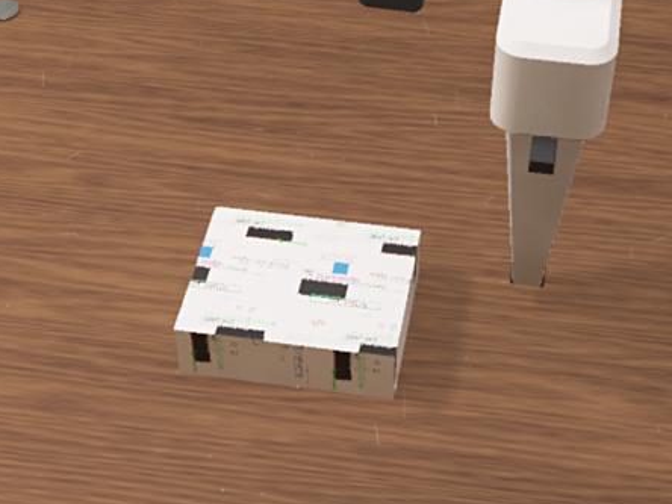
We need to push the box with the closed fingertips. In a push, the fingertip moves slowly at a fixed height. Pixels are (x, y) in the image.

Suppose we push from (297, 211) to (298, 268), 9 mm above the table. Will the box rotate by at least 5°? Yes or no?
No
